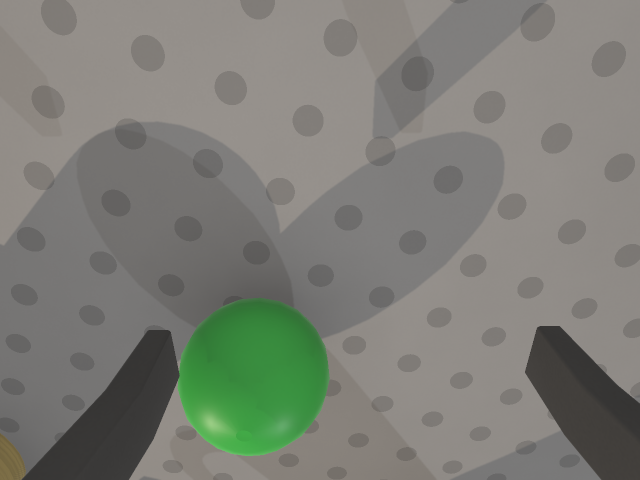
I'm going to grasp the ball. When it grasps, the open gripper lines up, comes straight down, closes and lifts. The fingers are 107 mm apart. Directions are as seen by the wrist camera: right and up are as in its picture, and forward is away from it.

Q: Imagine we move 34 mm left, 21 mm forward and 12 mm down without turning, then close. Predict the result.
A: It's held firmly, and lifts cleanly.
